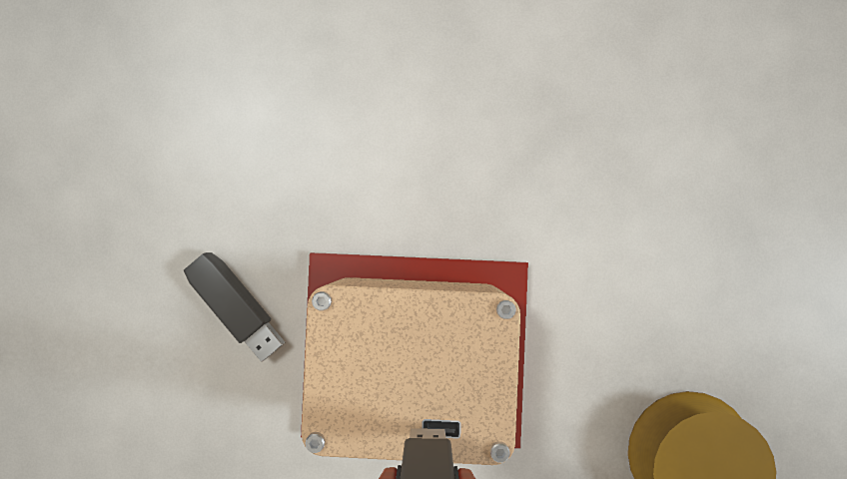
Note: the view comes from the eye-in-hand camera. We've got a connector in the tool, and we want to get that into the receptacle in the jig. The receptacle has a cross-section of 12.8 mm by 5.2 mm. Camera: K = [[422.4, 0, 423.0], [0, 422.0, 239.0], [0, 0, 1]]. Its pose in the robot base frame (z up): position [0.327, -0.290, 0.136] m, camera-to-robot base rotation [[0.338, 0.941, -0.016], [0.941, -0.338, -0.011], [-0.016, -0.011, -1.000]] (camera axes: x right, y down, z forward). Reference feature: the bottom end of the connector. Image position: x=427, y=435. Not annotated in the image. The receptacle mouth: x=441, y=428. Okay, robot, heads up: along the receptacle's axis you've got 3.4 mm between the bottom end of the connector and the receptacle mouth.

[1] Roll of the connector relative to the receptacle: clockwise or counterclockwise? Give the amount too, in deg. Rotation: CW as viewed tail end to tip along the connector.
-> Counterclockwise, 2°
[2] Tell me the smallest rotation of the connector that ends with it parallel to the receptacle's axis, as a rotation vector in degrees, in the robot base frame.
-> [0, -1, 0]
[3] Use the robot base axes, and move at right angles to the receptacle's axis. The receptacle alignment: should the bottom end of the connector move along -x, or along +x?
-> +x
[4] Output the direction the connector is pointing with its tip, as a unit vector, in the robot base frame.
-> [-0.01, 0.00, -1.00]
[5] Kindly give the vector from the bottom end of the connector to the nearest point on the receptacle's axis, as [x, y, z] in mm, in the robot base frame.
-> [1.0, 4.7, 0.0]
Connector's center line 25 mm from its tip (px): x=427, y=475
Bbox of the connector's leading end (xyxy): [410, 428, 445, 441]
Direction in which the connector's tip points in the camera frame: [0.01, 0.00, 1.00]
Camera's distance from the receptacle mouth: 16.4 cm
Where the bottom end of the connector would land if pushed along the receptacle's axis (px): x=427, y=430
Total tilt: 1°
